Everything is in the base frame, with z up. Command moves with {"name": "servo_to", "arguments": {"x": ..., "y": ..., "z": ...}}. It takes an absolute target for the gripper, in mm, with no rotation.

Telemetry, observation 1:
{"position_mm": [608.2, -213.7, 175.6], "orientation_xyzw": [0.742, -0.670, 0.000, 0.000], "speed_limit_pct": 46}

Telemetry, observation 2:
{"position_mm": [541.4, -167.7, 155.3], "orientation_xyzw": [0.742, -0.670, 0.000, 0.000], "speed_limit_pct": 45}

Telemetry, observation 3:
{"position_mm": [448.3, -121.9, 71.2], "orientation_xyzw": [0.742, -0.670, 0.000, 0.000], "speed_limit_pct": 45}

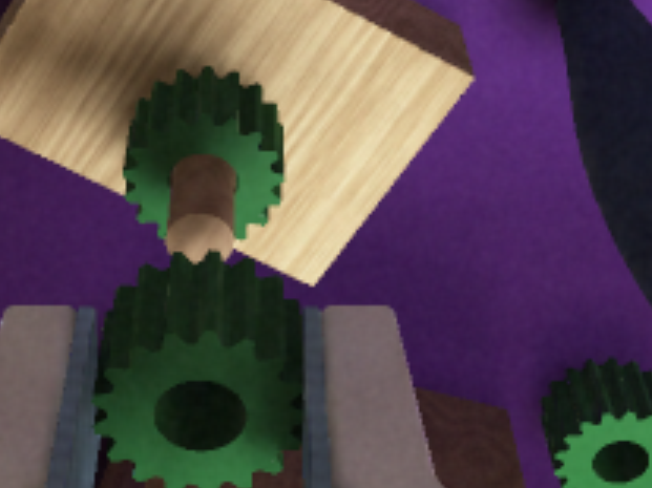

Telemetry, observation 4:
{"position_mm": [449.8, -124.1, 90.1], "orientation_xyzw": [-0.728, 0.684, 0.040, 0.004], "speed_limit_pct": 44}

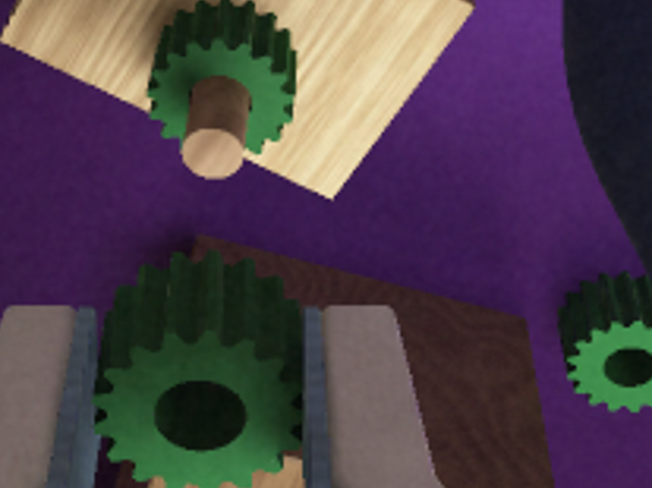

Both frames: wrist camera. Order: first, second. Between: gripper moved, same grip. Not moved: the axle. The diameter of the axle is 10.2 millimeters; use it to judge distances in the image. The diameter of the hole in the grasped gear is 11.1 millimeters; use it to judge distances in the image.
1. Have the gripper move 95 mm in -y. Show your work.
Now at [449.8, -124.1, 90.1]
Move by [0.0, -95.0, 0.0]
x: 449.8 + 0.0 = 449.8
y: -124.1 - 95.0 = -219.1
z: 90.1 + 0.0 = 90.1
Answer: {"name": "servo_to", "arguments": {"x": 449.8, "y": -219.1, "z": 90.1}}
